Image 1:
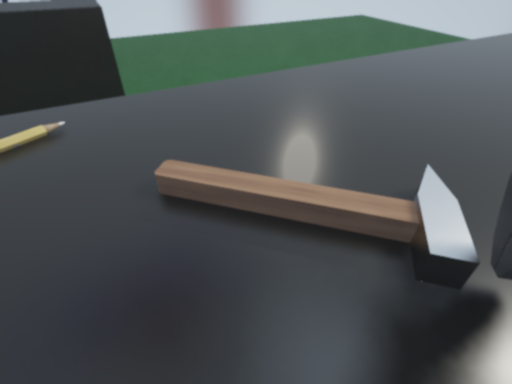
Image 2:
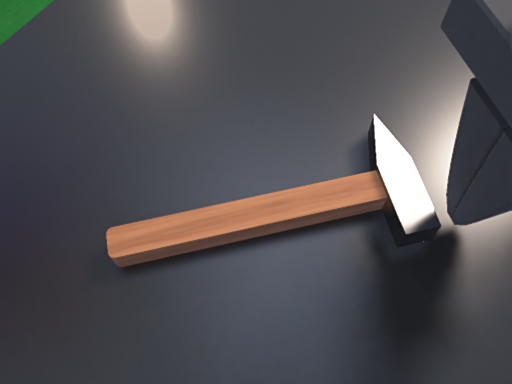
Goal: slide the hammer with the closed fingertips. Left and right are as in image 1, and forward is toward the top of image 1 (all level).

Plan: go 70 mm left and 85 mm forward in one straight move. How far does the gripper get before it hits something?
About 13 mm
